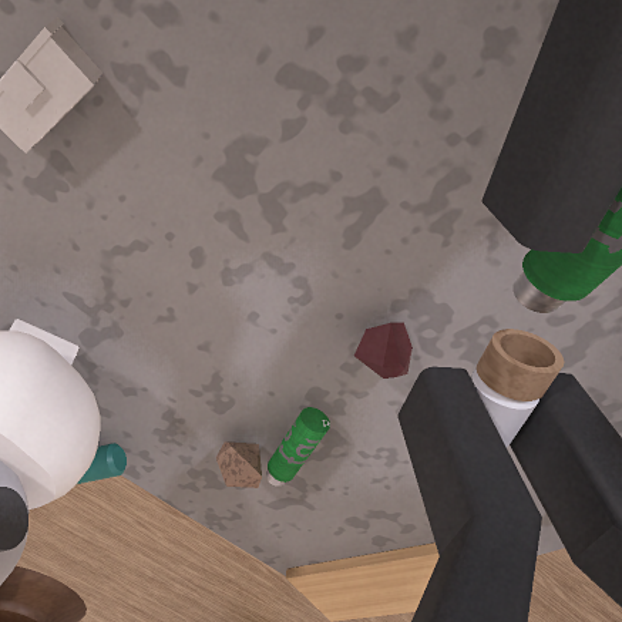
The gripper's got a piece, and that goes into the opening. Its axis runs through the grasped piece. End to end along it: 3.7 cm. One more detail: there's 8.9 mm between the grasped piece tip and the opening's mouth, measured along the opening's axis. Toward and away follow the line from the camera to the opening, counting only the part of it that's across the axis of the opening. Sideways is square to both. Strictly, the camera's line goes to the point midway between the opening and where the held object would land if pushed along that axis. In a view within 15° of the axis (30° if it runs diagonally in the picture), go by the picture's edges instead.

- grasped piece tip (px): [535, 294]
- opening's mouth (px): [527, 350]
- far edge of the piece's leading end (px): [545, 281]
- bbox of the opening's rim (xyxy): [500, 333, 555, 367]
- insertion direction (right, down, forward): [-0.07, 0.77, 0.64]
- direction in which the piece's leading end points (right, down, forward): [-0.05, 0.52, 0.85]
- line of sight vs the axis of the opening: 59°
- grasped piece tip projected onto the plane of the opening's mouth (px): [511, 335]
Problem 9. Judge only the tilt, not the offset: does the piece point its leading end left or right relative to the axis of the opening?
left
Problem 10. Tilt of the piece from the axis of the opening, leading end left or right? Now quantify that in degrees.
left, 11°
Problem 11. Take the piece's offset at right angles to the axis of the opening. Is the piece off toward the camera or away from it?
away
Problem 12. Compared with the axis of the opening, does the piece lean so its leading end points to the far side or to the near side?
far side
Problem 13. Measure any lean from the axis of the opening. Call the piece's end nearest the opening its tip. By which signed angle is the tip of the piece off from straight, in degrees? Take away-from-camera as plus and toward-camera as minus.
+15°
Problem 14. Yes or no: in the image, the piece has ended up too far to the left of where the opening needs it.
Yes
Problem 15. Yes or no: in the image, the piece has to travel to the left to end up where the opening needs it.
No
